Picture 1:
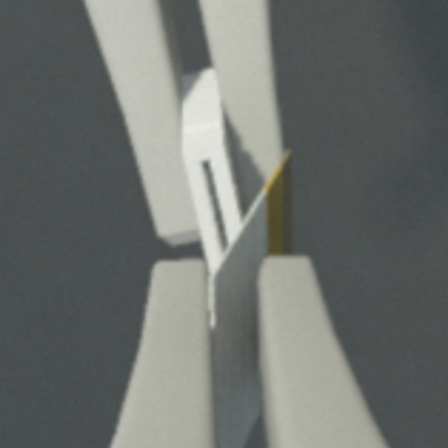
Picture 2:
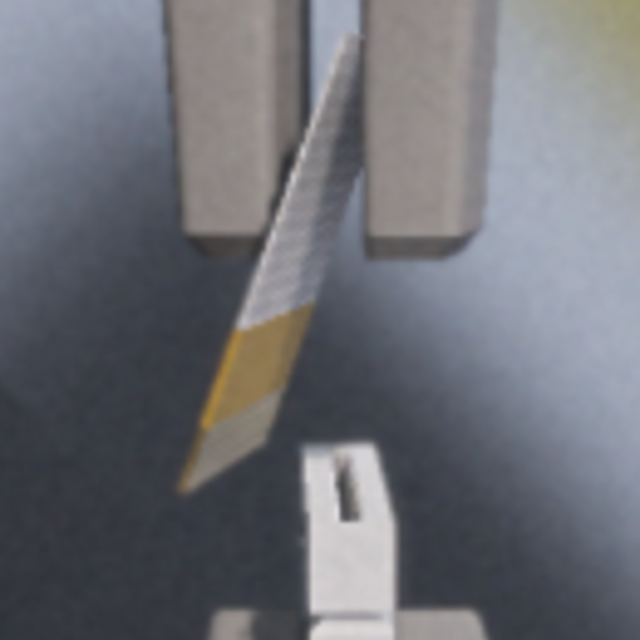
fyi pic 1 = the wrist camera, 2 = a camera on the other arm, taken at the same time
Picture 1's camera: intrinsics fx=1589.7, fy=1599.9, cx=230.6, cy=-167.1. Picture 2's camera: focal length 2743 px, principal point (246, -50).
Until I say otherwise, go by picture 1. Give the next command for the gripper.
Tilt the grasped component's back end 20 deg to the right, pivoting on its leading end. Roll it 11 deg anticlockwise, as seen from its back end. Move the grasped component 7 mm to the left and 1 mm further from the camera. Then push it straight in.
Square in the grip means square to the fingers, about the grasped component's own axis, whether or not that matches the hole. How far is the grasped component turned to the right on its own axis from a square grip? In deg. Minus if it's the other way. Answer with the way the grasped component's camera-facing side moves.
0
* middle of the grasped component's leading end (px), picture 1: (290, 248)
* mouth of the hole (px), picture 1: (228, 261)
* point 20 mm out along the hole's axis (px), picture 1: (234, 356)
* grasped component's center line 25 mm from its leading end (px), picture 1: (223, 371)
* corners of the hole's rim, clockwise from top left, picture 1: (201, 163), (210, 161), (254, 356), (246, 358)
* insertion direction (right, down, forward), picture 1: [-0.03, -0.24, 0.97]
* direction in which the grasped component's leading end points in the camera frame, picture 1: [0.31, -0.26, 0.92]
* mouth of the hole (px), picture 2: (344, 482)
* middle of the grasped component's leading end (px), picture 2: (224, 465)
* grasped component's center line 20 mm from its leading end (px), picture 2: (332, 161)
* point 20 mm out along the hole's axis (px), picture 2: (343, 160)
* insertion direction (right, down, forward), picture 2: [0.00, 1.00, -0.03]
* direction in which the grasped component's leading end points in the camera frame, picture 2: [-0.34, 0.94, 0.01]
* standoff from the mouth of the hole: 1 mm
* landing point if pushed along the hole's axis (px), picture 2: (224, 484)
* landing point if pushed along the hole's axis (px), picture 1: (289, 243)
